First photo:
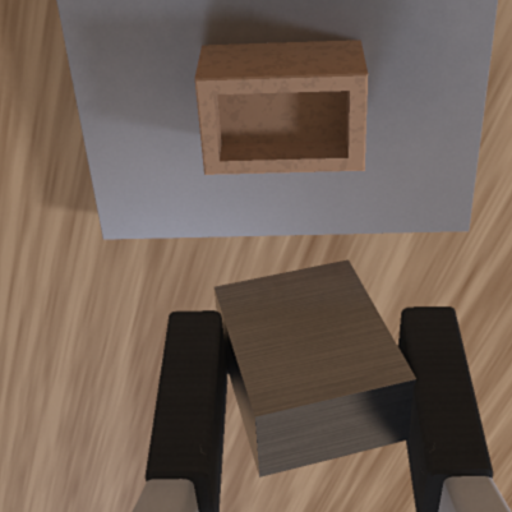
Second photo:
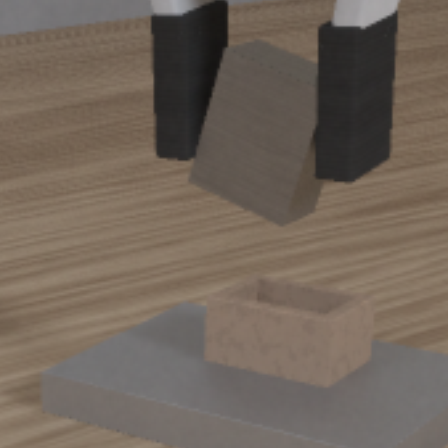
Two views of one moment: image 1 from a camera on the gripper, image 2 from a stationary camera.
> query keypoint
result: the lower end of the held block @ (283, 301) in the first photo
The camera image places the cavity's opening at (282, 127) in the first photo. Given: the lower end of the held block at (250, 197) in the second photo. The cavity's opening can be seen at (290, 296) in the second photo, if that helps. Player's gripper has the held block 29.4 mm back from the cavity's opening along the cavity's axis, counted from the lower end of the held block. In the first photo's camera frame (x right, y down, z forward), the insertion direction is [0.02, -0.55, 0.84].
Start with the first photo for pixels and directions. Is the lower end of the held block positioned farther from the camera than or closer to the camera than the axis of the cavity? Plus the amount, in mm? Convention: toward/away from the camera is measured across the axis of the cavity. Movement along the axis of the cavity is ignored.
Farther, 21.6 mm

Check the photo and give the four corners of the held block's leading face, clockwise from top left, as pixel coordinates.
(213, 286), (348, 259), (347, 316), (219, 343)

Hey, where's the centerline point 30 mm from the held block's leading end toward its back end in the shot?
(334, 423)

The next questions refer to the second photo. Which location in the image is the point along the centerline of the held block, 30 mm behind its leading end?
(290, 69)

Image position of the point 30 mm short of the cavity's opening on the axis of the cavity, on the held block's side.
(298, 175)

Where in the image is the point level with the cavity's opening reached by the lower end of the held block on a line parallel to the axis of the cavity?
(244, 319)

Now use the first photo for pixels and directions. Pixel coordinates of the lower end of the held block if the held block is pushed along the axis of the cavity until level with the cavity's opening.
(283, 212)

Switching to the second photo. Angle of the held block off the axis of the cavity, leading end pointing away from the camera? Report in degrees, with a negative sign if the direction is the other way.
+7.5
